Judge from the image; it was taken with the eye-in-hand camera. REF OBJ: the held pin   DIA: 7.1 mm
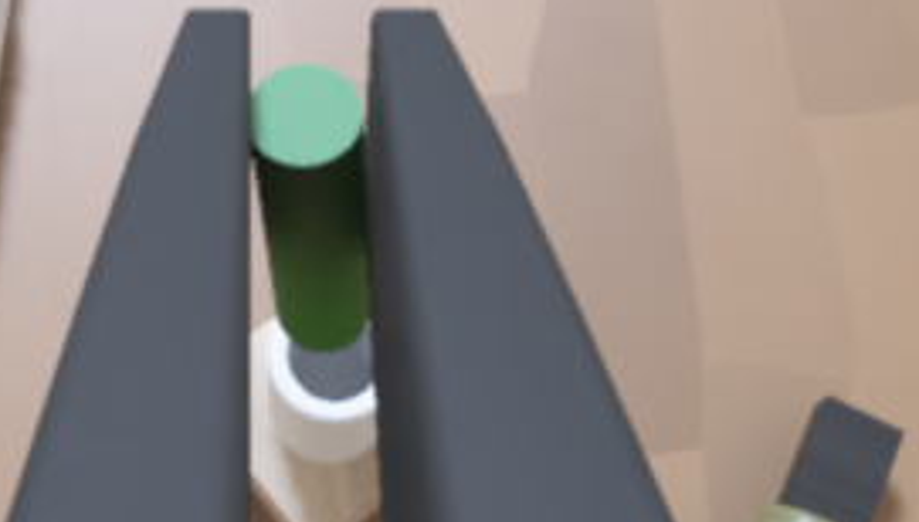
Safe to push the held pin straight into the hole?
No. Tilt the held pin's upper end 4 deg to the right and 9 deg toward the bottom of the picture, pivoting on its leading end. Shift the held pin 1.7 mm to the right and 2.3 mm toward the top of the picture. Then guide it straight in.
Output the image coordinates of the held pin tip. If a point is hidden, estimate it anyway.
(323, 308)
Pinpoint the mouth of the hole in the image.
(334, 354)
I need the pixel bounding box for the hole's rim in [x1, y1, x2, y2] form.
[286, 308, 382, 402]
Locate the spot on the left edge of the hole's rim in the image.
(286, 355)
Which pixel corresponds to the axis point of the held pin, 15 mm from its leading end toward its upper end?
(314, 219)
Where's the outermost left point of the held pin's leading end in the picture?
(275, 309)
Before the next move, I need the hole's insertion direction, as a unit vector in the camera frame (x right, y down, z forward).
[0.03, 0.40, 0.91]
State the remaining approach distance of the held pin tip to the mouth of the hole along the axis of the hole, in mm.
Can't tell exactly when looking along the axis: roughly 16 to 33 mm. A look from the side would settle it.
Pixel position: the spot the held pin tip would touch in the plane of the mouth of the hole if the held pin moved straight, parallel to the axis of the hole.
(315, 380)
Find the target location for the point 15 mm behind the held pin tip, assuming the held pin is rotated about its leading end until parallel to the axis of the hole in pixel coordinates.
(329, 251)
